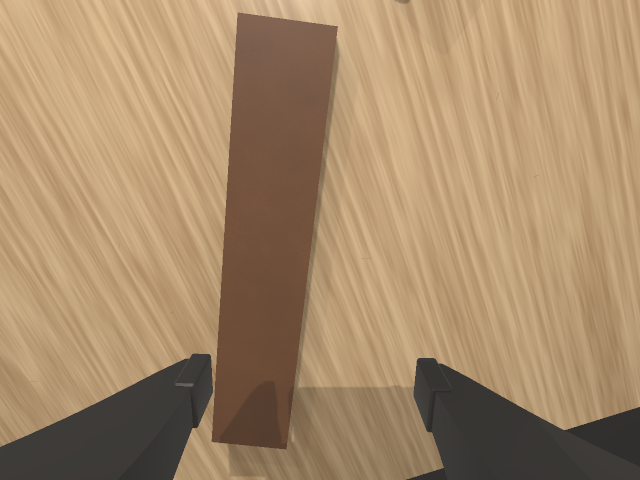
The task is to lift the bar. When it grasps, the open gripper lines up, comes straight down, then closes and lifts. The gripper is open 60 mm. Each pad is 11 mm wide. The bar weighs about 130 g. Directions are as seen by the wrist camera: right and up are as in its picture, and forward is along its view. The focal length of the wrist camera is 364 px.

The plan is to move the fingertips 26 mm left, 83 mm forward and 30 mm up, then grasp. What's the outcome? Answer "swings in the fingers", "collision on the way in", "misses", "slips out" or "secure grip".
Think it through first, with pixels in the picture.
Open fingertips: [209, 258] and [323, 261]
Their height above the table: 11 mm
Way in: clear.
The fingers overlap it by 3 mm from their tips.
Width at the pads: 45 mm
Once gripped, the pads press on it about 5° from head-on.
Weight: about 130 g
Center of mass: [267, 259], 1 mm horizontally from the middle of where it's gripped
The pads can hold that.
Answer: secure grip

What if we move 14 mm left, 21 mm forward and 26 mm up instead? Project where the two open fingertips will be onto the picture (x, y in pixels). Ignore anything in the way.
[190, 278] and [359, 282]

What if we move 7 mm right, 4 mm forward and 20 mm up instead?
[237, 303] and [432, 307]

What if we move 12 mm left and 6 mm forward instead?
[178, 366] and [370, 369]
